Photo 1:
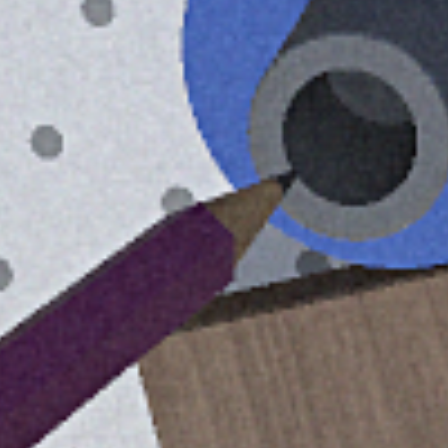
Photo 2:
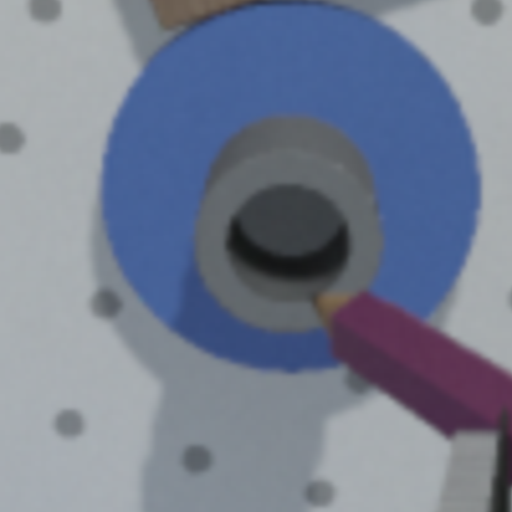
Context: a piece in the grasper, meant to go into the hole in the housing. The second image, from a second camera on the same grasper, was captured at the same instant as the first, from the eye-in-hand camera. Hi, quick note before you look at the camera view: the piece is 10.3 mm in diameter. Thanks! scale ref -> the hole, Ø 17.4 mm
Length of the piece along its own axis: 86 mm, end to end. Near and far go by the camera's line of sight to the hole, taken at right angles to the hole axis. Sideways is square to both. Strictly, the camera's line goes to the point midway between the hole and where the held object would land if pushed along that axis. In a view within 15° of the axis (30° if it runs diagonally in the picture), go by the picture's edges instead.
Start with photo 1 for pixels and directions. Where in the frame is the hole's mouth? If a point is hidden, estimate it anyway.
(349, 137)
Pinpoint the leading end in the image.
(293, 175)
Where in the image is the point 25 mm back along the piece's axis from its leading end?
(168, 272)
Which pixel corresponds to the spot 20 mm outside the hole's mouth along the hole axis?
(316, 207)
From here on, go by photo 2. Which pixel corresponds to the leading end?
(313, 297)
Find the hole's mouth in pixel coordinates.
(288, 244)
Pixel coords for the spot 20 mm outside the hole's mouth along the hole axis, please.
(286, 283)
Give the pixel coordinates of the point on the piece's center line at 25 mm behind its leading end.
(382, 342)
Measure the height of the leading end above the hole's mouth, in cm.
1.80
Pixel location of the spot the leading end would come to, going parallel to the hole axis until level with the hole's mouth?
(312, 261)
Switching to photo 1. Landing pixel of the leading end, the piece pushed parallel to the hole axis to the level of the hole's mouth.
(324, 114)
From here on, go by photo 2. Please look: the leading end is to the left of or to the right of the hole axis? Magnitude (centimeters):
0.33 cm right
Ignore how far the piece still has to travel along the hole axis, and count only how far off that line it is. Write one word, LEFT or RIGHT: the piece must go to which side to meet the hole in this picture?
LEFT
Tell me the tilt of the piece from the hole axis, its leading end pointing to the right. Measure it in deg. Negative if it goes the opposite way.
-19
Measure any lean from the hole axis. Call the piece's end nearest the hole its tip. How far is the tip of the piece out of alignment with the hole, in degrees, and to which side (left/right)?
19 degrees, left
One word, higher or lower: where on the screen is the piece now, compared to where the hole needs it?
lower
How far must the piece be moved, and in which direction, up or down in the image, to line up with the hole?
2.6 mm up
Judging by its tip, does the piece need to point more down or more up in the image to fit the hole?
up
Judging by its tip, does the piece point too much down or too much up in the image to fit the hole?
down
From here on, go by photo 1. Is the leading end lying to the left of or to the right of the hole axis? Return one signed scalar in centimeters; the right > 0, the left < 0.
-0.41
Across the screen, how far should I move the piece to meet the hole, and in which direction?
4.1 mm to the right
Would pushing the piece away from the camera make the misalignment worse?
No
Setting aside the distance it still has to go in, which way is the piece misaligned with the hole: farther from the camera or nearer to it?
Nearer
